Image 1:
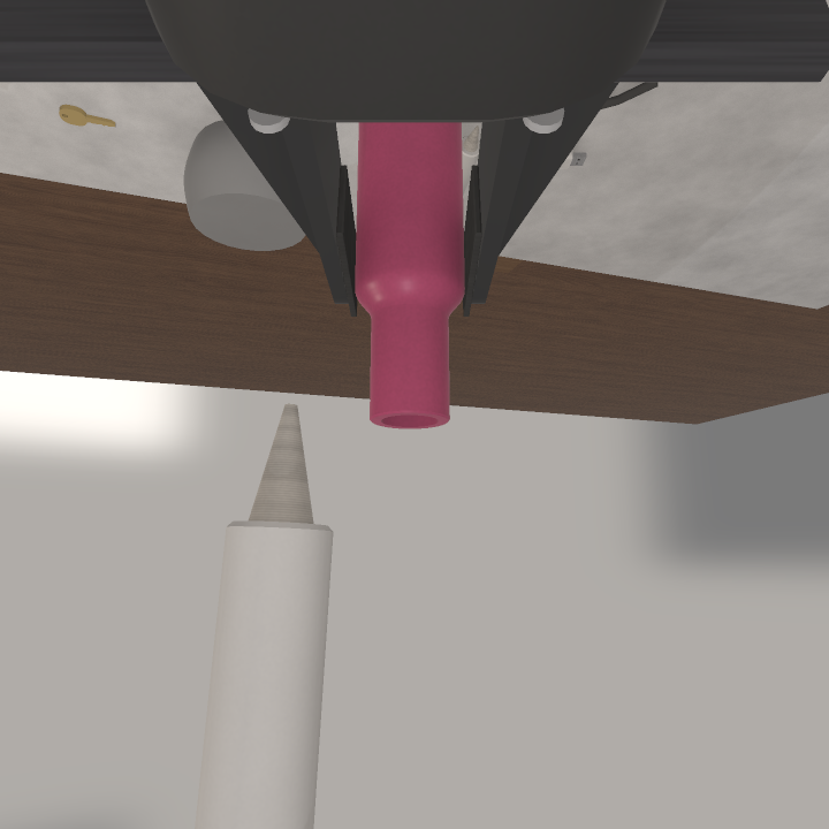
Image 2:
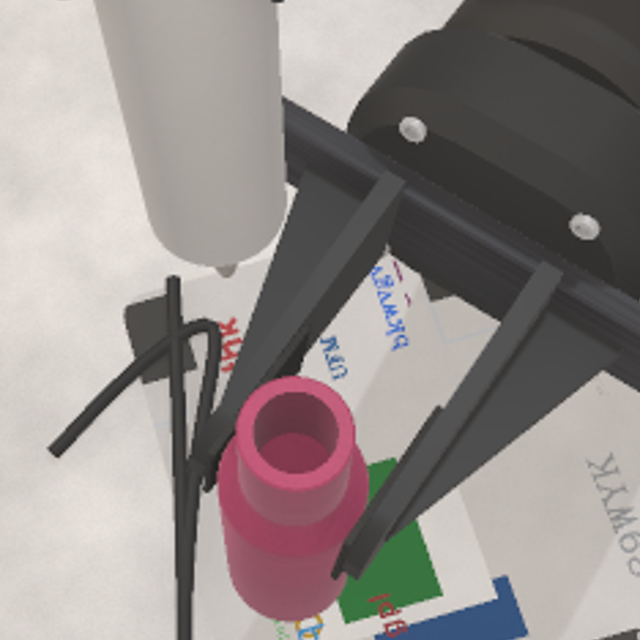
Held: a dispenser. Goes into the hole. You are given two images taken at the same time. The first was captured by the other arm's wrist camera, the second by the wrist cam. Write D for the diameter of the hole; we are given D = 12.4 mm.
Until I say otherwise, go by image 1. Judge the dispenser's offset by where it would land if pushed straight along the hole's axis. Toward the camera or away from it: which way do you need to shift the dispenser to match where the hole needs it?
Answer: Away

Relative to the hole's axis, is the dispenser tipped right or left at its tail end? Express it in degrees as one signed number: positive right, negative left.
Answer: -2

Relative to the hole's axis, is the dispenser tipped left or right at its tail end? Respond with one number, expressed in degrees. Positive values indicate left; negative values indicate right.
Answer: 2

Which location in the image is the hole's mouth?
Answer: (409, 421)

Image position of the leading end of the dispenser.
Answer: (291, 405)

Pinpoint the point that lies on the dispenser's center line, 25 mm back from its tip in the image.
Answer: (279, 537)

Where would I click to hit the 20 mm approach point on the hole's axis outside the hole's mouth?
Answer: (409, 514)

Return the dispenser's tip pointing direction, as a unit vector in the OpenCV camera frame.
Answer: [0.04, -0.97, 0.22]

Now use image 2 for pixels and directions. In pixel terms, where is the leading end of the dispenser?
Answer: (226, 270)

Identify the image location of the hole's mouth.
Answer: (295, 432)

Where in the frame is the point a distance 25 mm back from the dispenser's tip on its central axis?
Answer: (216, 198)

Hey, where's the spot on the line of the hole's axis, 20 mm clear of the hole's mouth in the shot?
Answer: (298, 391)

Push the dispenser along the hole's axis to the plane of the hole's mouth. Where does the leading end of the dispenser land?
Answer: (226, 270)

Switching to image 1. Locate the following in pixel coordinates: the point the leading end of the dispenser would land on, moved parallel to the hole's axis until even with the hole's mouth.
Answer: (291, 404)

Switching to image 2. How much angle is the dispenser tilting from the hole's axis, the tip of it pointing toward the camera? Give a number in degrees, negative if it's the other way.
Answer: 1
